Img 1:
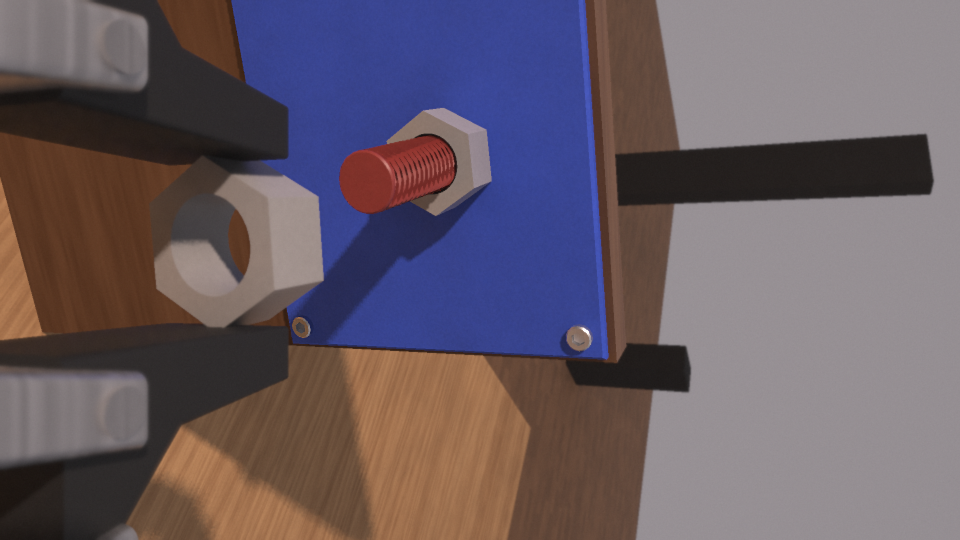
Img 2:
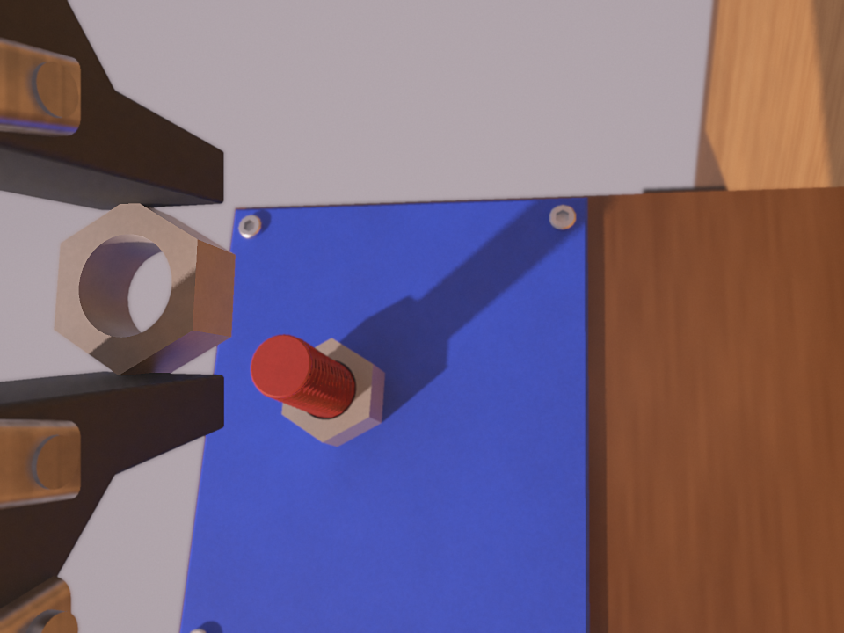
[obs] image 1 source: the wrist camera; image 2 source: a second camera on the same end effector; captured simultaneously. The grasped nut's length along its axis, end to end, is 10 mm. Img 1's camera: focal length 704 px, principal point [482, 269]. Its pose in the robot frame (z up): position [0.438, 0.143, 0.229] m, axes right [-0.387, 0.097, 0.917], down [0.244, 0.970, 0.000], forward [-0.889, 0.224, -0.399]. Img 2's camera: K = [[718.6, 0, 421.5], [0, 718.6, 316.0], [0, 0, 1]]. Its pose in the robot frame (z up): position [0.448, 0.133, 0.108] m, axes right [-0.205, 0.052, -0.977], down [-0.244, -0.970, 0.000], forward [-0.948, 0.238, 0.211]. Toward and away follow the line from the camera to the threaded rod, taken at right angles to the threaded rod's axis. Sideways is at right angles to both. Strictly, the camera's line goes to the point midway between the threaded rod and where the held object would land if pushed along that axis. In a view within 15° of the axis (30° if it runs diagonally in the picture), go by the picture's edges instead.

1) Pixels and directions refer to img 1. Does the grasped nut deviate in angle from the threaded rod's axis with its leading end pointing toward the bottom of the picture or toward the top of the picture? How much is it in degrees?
Down, 9 degrees
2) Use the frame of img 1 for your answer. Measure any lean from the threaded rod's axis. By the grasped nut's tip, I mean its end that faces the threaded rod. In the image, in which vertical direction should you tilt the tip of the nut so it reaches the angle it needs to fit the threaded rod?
Up
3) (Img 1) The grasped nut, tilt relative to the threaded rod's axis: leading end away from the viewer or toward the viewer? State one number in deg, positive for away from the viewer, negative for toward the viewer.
2
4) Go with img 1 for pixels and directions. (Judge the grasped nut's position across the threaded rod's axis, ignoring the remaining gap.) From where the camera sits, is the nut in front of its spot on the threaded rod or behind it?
in front
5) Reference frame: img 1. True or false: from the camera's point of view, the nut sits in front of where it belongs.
True
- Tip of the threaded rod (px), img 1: [365, 182]
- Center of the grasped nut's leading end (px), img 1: [264, 239]
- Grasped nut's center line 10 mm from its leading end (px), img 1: [210, 245]
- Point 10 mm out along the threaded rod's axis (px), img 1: [333, 192]
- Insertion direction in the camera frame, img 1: [0.38, -0.26, 0.88]
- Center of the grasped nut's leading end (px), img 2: [170, 296]
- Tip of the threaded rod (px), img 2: [280, 365]
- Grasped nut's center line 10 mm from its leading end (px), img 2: [125, 285]
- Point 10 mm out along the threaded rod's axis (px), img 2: [256, 353]
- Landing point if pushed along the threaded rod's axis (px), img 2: [265, 348]
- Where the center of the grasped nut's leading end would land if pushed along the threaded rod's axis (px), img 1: [382, 199]
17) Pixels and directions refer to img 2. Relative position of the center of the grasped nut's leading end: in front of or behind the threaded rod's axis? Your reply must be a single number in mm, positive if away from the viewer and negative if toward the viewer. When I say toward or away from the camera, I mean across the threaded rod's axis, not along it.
4
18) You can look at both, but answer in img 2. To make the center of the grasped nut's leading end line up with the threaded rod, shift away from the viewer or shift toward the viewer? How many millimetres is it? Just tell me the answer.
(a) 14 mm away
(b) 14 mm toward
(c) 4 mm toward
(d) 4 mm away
c
